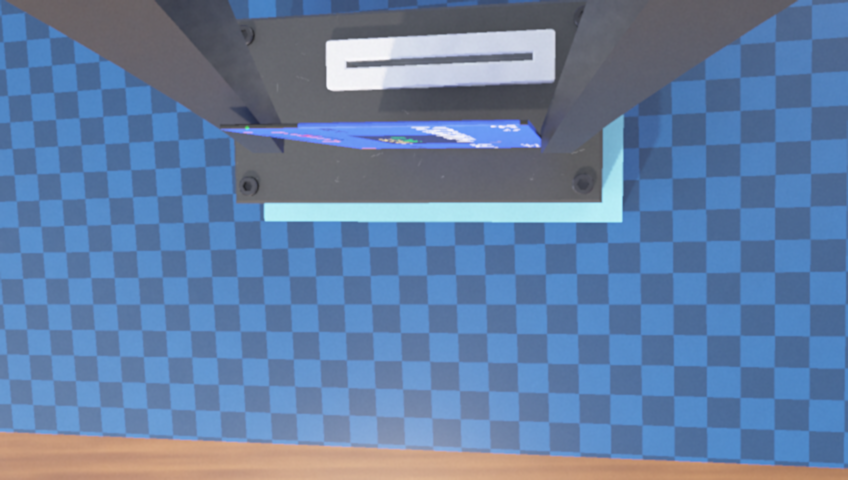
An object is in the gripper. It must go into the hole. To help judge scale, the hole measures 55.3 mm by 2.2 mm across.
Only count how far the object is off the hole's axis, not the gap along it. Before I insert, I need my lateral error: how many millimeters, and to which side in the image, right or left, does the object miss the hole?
5.4 mm, right

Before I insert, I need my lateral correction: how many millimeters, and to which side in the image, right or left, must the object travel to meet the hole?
5.4 mm, left

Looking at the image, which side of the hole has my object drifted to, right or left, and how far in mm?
Right, 5.4 mm

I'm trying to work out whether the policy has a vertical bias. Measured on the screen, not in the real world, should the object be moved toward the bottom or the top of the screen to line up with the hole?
Top

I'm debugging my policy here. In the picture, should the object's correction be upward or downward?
Upward
